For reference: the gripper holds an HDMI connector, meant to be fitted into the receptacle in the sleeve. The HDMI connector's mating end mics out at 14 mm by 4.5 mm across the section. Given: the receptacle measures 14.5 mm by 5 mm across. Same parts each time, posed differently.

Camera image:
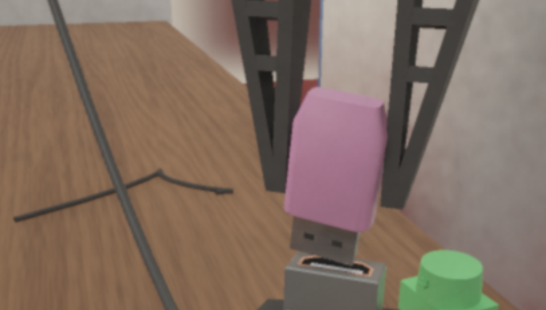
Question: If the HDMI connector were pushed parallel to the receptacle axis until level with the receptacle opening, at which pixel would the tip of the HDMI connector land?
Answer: (323, 260)

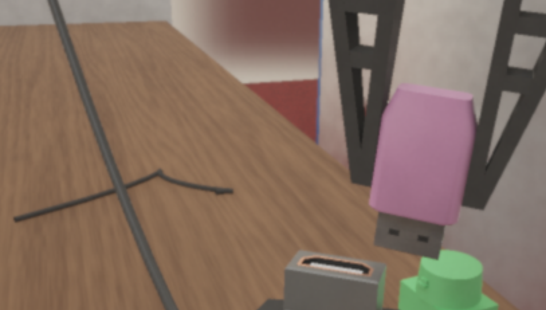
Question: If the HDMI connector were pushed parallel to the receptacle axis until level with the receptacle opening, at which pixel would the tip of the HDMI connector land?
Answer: (405, 261)

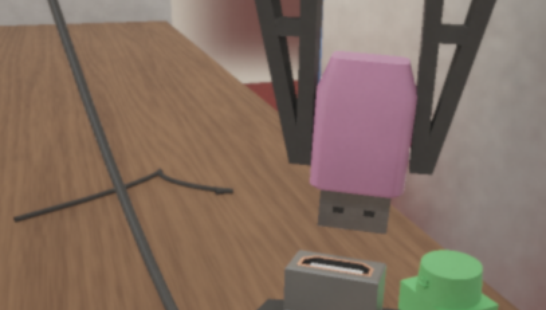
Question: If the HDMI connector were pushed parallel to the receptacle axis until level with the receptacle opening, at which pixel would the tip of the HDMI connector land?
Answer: (349, 268)

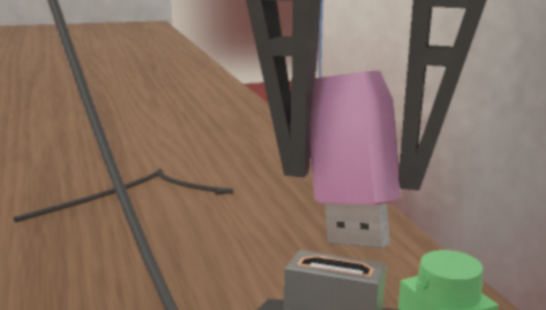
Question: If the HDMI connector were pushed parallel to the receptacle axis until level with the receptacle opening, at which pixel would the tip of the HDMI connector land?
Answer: (359, 268)

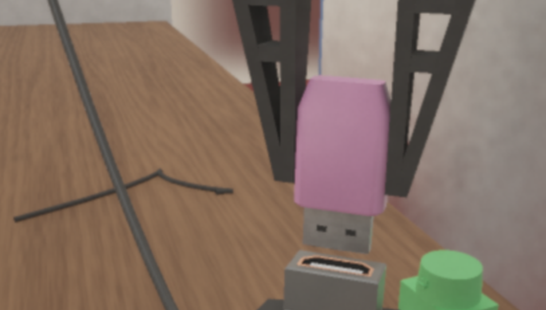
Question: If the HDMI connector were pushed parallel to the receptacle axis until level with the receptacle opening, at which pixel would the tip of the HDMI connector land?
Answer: (336, 265)

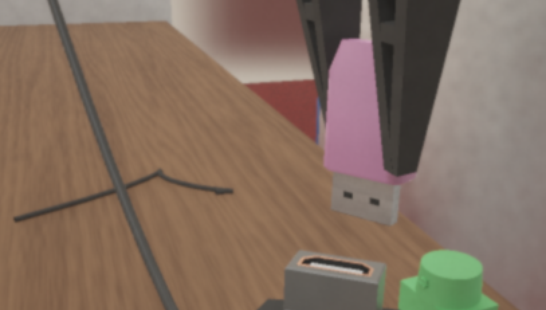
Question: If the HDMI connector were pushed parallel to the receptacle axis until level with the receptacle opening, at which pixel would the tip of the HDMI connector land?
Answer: (361, 268)

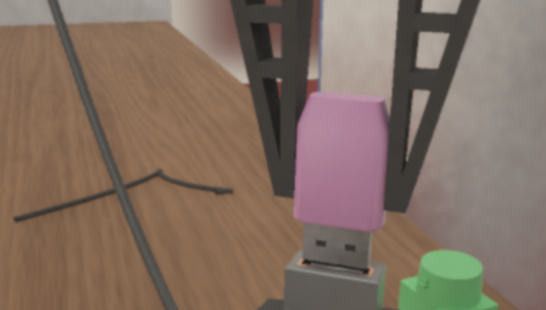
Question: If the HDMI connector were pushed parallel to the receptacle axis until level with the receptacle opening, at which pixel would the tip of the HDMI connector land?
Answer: (336, 264)
